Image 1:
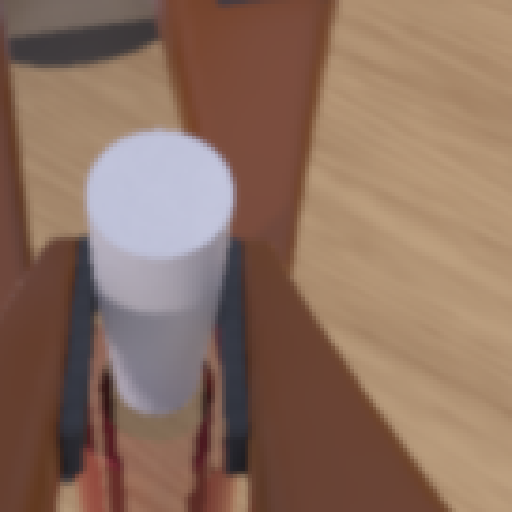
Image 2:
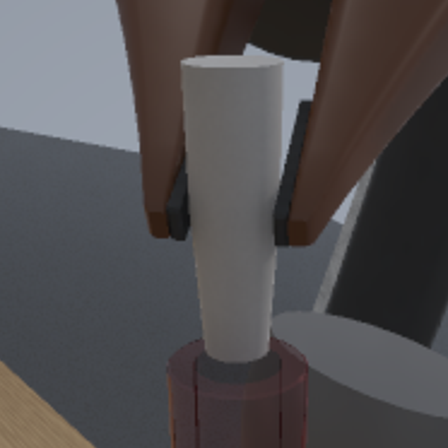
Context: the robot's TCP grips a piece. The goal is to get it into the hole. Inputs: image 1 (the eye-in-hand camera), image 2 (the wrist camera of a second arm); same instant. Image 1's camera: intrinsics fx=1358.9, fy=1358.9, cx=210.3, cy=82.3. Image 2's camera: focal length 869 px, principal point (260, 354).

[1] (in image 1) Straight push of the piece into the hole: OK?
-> Yes. It's lined up and straight, so guide it straight in.
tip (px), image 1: (157, 375)
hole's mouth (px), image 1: (156, 386)
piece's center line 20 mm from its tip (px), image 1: (158, 292)
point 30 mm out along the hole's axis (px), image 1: (155, 250)
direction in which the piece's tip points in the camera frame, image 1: [-0.04, 0.58, 0.82]
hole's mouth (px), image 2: (238, 362)
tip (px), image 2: (236, 348)
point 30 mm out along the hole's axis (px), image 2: (236, 152)
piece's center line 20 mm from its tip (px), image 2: (234, 210)
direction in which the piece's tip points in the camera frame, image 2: [0.00, 0.90, 0.43]
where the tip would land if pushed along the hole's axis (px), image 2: (237, 363)
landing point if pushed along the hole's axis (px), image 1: (157, 384)
